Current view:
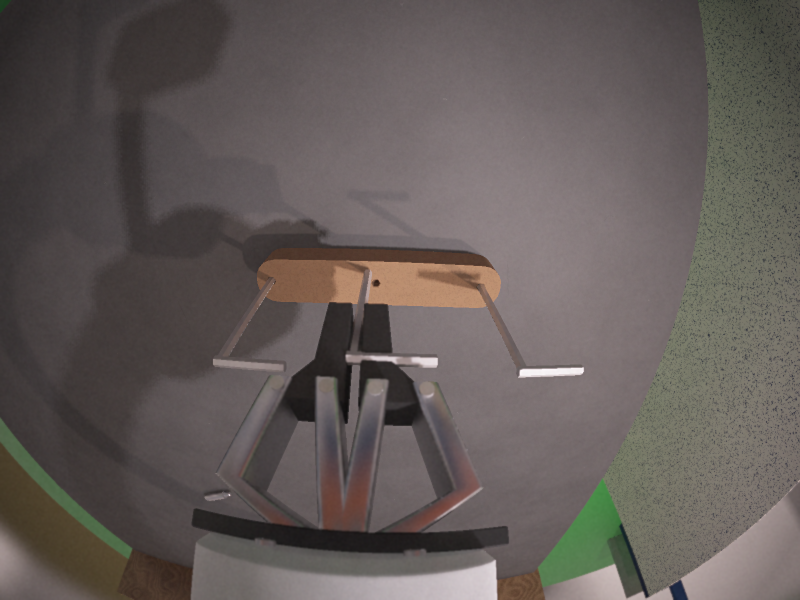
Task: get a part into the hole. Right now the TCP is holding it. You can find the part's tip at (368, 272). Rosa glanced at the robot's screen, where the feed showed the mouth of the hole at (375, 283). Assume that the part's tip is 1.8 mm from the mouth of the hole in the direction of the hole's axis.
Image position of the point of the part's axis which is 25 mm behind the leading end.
(364, 292)
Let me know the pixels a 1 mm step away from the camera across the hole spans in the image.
1.7
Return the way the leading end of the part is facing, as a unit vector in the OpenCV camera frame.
[0.00, -0.45, 0.89]
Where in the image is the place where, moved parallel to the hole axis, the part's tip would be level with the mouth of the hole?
(368, 271)
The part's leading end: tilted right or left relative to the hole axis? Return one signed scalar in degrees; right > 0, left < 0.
1
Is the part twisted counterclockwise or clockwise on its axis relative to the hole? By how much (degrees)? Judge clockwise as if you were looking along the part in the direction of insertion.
Hard to tell from this view: probably between 14° clockwise and 18° counterclockwise. I'd look again from closer, or from another side.
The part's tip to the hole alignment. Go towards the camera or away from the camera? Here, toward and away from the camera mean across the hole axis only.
away
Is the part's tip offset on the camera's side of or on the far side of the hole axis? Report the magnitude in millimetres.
7 mm to the camera's side
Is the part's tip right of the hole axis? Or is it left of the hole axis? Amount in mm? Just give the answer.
5 mm left
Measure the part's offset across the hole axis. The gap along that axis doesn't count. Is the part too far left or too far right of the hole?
left
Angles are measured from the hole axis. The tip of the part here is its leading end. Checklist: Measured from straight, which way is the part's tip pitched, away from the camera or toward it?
The tip is pitched 3° away from the camera.
